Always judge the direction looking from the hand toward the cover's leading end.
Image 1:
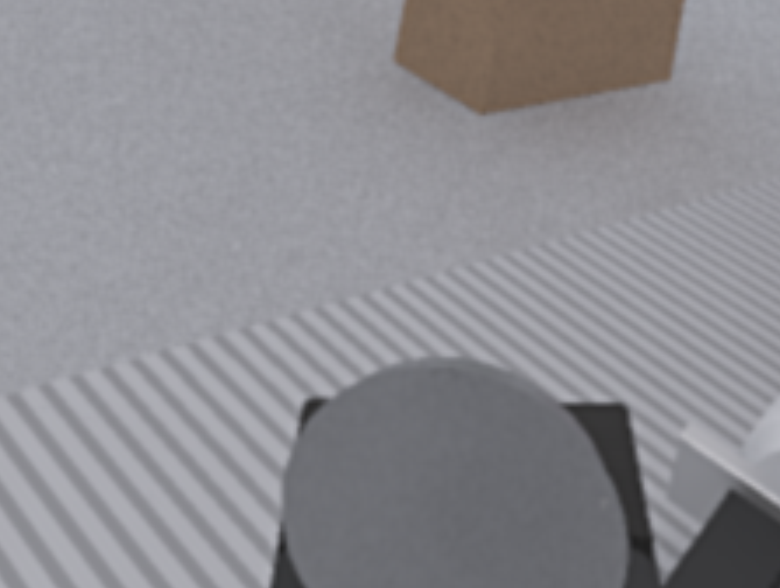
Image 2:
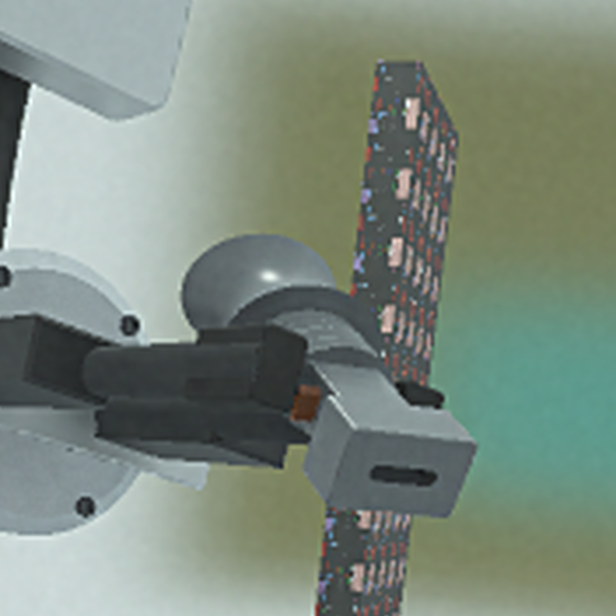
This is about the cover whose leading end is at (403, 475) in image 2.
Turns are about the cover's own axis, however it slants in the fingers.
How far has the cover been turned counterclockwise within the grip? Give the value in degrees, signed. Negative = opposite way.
-13

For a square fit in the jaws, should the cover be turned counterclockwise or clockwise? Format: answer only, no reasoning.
counterclockwise
